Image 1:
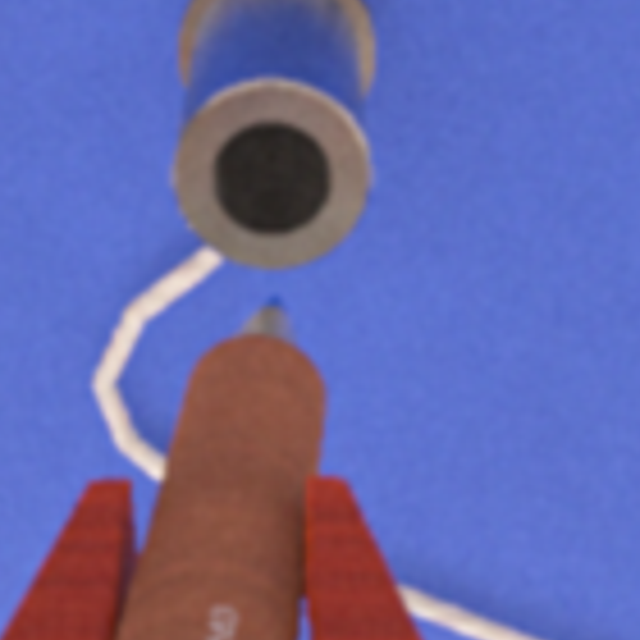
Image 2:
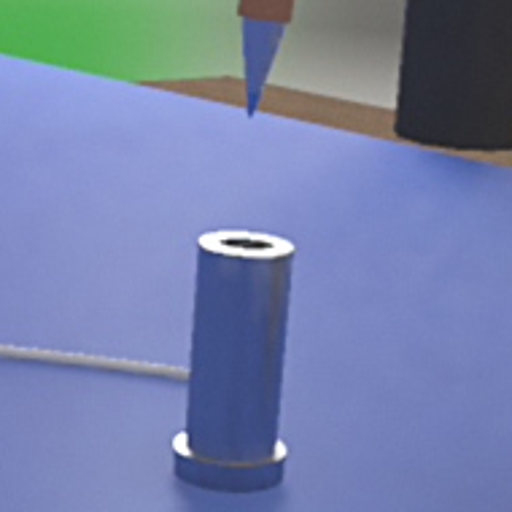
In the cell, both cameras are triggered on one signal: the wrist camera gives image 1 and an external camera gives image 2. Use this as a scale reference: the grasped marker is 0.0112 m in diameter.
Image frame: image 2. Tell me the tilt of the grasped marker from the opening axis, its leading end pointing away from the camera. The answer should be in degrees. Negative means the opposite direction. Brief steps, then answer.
If it were straight, the grasped marker would be seen about 81° from end-on
It's seen about 82° from end-on
Its back end leans 82 - 81 = 1° away from the camera, so its leading end points toward the camera
Answer: -1

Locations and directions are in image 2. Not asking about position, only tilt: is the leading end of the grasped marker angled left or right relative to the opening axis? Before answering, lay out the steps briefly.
Leading end at (250, 116)
20 mm back along its center line: (263, 18)
If it were straight, that would be at (257, 17)
The difference has a component of 6.1 px right
At about 4.95 px/mm, that's 6.1 / 4.95 = 1.2 mm
Its back end leans asin(1.2 / 20) = 3° that way, so its leading end points left
Answer: left

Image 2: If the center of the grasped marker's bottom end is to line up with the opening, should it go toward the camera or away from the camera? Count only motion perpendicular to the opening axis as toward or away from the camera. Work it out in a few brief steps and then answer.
Image 2: leading end at (250, 116), opening at (246, 243)
Image 1: leading end at (275, 300), opening at (271, 179)
Let g be the gap along the axis, d the offset away from image 2's camera, and s the offset to the right in image 2
s ≈ -1.2 mm
In image 2 it looks 26.1 mm out along the axis: 0.97 g + 0.22 d = 26.1
In image 1 it looks 10.5 mm out along the axis: 0.33 g + 0.91 d - 0.25 s = 10.5
Solving: g = 26.5 mm, d = 1.6 mm
Answer: toward

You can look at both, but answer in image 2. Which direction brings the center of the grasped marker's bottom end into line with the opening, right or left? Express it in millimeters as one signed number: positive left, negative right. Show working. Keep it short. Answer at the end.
Leading end at (250, 116), opening at (246, 243)
Gap along the axis ≈ 26.3 mm
Pushed straight in, it lands at (240, 241)
Its miss has a component of 5.8 px left
Scale that way ≈ 4.77 px/mm
Offset = 5.8 / 4.77 = 1.2 mm
Answer: -1.2
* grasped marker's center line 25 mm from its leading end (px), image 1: (251, 427)
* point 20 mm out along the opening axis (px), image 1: (269, 253)
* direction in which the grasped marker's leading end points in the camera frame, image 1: [0.05, -0.46, 0.89]
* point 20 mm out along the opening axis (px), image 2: (253, 148)
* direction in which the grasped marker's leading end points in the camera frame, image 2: [-0.13, 0.95, 0.29]
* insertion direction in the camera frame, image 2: [-0.06, 0.95, 0.31]
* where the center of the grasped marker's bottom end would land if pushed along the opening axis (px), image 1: (278, 198)
